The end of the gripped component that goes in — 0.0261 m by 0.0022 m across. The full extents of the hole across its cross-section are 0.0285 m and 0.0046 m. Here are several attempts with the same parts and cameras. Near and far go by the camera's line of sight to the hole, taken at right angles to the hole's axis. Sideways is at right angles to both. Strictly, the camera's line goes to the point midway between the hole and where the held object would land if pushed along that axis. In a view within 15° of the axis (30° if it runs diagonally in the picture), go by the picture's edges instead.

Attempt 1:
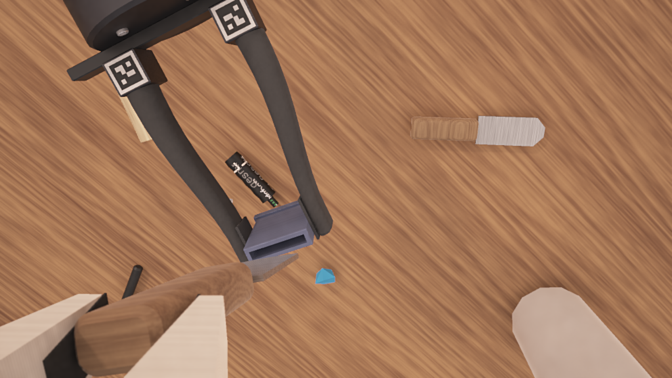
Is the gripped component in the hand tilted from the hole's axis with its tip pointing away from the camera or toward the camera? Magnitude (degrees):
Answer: 17° away
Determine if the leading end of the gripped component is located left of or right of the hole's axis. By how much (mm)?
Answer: 0.1 mm right
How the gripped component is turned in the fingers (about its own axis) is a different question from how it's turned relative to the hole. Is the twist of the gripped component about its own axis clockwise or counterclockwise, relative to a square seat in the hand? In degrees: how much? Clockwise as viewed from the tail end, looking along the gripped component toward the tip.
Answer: 11° counterclockwise
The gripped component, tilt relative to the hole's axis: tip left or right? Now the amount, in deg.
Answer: 13° right
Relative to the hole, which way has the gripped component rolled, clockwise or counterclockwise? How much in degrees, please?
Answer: 8° clockwise

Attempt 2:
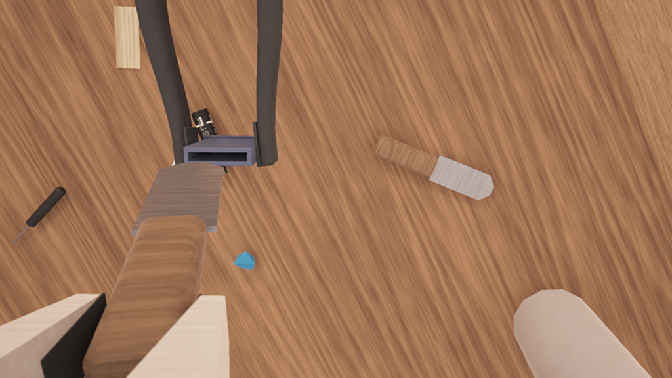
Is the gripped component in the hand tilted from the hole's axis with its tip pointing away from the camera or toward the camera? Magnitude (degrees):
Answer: 4° away
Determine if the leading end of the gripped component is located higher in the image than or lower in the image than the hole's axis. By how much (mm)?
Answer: 2.5 mm higher
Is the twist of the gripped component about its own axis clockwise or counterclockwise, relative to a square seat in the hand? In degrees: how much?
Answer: 2° clockwise
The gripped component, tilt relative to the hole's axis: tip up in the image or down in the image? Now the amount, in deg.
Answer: 16° up
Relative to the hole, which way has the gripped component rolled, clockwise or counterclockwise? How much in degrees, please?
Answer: 1° clockwise

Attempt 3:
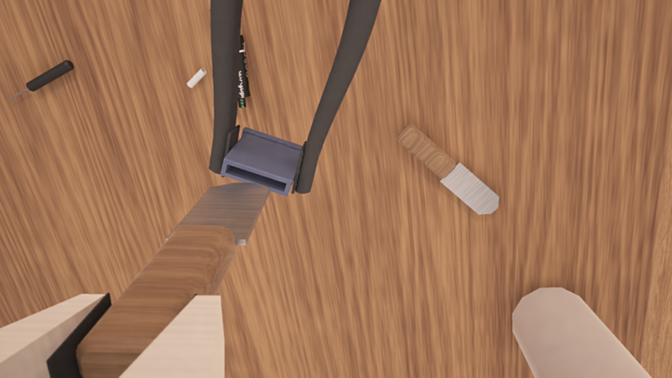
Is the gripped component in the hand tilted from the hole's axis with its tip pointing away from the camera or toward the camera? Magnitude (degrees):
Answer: 7° away
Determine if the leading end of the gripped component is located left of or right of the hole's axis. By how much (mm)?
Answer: 3.3 mm left
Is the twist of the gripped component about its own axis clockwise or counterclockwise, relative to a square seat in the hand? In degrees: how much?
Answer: 0°
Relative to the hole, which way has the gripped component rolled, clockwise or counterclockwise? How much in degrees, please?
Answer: 18° counterclockwise

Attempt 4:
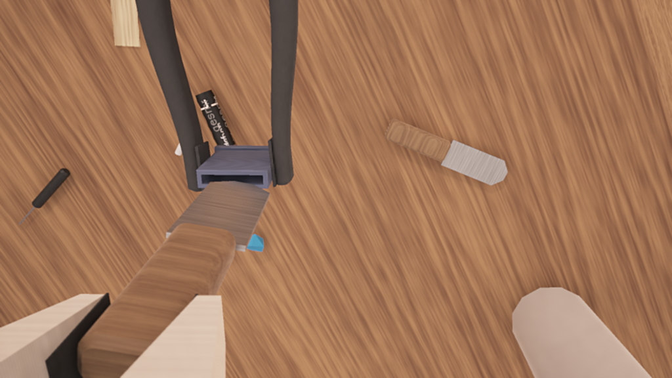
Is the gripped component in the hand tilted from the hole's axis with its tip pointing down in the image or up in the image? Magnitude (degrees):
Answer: 0°
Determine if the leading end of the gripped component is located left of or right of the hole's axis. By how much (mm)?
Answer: 6.3 mm right
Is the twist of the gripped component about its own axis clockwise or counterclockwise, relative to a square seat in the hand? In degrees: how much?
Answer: 10° clockwise
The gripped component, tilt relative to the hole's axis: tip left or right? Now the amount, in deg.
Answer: 0°
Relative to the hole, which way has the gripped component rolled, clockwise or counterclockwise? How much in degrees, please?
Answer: 10° clockwise
